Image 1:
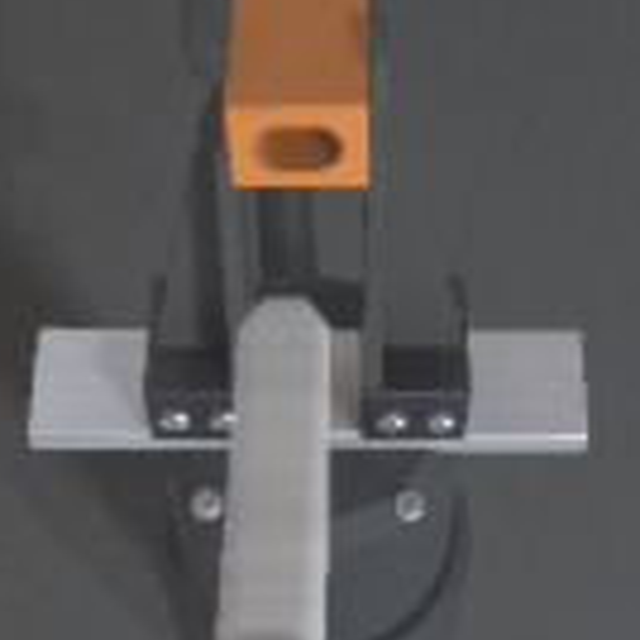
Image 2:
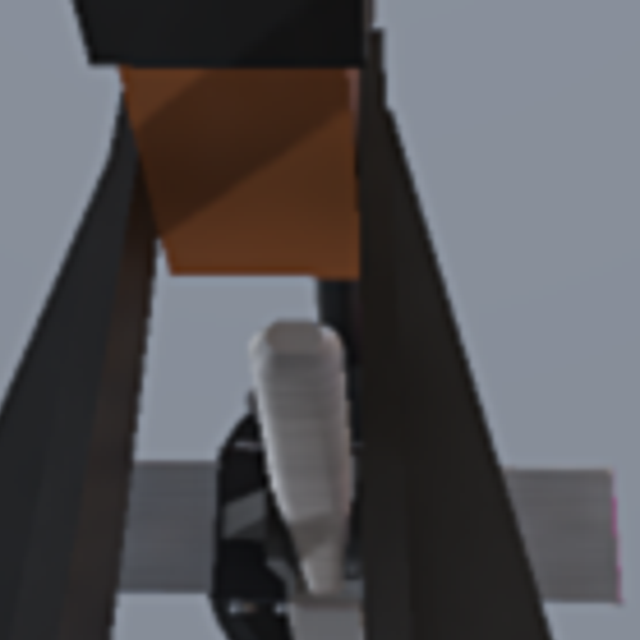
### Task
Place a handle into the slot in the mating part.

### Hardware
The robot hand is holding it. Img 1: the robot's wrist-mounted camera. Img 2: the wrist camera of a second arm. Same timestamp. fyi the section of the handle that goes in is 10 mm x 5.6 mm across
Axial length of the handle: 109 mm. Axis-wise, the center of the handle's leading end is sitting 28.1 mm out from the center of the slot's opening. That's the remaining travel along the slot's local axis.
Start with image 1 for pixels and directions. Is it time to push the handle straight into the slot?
Yes. It's lined up and straight, so push it straight in.
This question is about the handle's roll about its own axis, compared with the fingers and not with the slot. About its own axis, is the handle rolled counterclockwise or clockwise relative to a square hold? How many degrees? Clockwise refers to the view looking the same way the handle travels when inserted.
0°
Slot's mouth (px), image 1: (297, 149)
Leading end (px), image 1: (285, 308)
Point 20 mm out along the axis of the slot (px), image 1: (291, 261)
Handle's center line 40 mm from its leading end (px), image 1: (272, 612)
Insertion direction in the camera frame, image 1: [0.01, -0.70, 0.72]
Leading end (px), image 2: (293, 335)
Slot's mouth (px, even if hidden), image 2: (270, 210)
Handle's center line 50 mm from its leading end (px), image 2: (315, 504)
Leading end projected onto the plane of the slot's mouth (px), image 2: (275, 205)
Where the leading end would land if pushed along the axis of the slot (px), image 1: (293, 146)
